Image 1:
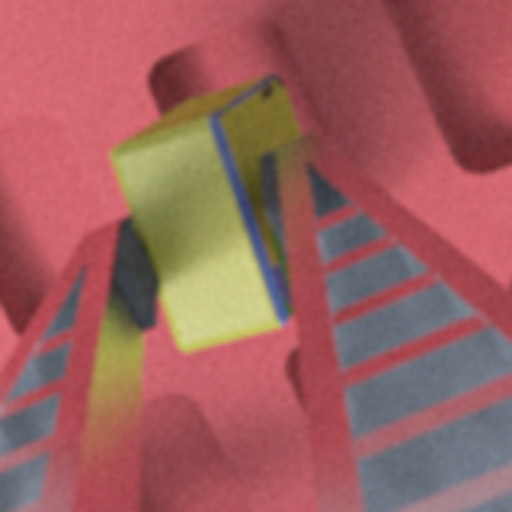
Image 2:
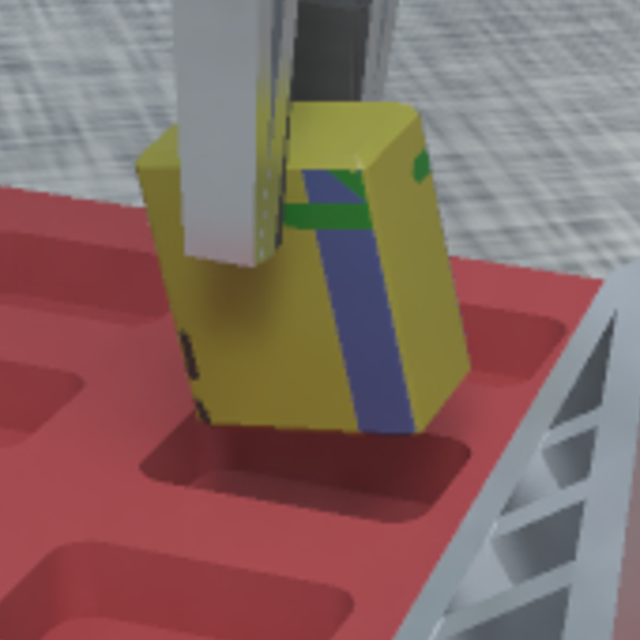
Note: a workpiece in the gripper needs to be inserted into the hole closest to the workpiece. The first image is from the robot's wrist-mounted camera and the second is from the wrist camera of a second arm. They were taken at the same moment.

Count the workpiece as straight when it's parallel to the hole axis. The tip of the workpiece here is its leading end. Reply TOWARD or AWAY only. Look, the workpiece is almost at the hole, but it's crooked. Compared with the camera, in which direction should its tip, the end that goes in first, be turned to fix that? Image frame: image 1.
TOWARD
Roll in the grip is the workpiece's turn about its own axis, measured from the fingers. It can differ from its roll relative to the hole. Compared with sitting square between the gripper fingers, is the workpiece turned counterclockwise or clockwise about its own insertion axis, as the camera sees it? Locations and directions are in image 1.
Clockwise
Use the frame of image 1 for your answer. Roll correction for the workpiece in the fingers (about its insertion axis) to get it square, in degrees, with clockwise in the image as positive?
-6°
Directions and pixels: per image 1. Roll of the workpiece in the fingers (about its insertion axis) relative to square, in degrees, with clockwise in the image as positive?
6°
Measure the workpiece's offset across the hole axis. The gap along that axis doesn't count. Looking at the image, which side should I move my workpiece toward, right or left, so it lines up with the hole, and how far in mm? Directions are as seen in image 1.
Left, 1.9 mm
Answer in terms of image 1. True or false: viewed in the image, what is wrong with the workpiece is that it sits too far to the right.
True
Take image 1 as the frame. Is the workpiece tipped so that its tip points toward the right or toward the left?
Its tip points toward the right.
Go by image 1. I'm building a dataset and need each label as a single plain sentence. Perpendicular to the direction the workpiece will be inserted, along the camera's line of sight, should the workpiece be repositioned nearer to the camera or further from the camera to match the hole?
It should be repositioned nearer to the camera.
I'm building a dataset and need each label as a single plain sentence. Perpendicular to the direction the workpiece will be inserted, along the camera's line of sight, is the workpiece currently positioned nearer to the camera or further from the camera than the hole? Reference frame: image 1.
It is positioned further from the camera.
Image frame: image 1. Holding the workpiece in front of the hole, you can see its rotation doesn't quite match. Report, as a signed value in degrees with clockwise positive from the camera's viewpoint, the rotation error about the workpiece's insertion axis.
+4 degrees
